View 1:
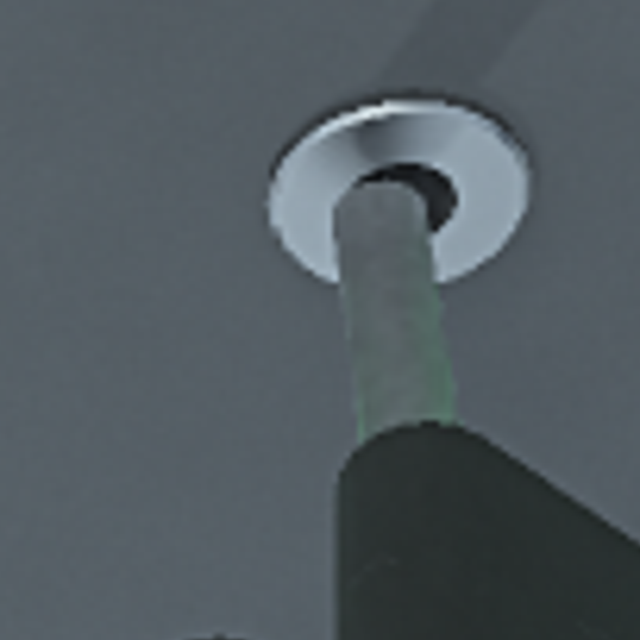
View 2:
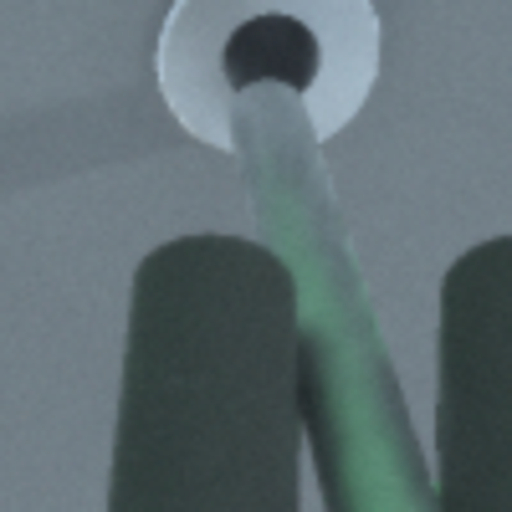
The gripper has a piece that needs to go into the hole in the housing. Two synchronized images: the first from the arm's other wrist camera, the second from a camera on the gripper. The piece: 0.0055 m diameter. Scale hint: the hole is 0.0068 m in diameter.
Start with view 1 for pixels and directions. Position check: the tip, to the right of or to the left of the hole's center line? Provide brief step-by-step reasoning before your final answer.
Tip at (378, 214), hole at (400, 204)
Gap along the axis ≈ 3.1 mm
Pushed straight in, it lands at (373, 176)
Its miss has a component of 23.2 px to the left
Scale that way ≈ 17.17 px/mm
Offset = 23.2 / 17.17 = 1.4 mm
So: left
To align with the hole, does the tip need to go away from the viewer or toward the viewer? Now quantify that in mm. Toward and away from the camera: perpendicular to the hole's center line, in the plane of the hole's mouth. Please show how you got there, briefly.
View 1: tip at (378, 214), hole at (400, 204)
View 2: tip at (266, 117), hole at (271, 59)
Let g be the gap along the axis, d the offset away from view 1's camera, and s the offset to the right in view 1
s ≈ -1.4 mm
In view 1 it looks 0.4 mm out along the axis: 0.72 g + 0.7 d = 0.4
In view 2 it looks 3.6 mm out along the axis: 0.42 g - 0.49 d - 0.77 s = 3.6
Solving: g = 3.0 mm, d = -2.5 mm
So: away, 2.5 mm
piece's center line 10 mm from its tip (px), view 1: (397, 344)
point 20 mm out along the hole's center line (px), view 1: (440, 467)
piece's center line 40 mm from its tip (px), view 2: (364, 446)
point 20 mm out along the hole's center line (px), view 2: (314, 193)
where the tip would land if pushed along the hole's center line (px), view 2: (261, 98)
